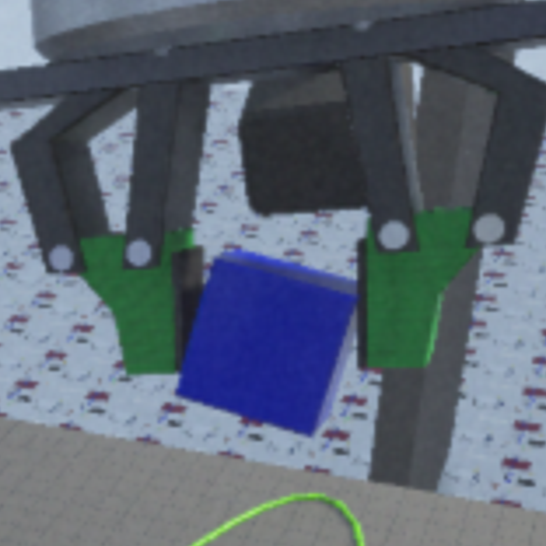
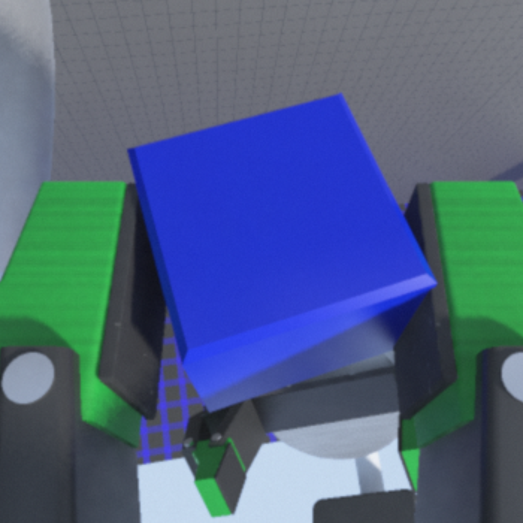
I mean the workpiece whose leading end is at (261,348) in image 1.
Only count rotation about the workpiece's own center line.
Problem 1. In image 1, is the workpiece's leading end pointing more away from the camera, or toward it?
toward

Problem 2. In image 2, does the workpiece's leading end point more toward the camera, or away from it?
away

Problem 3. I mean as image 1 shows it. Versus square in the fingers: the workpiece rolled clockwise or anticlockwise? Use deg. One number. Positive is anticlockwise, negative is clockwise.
-18.5
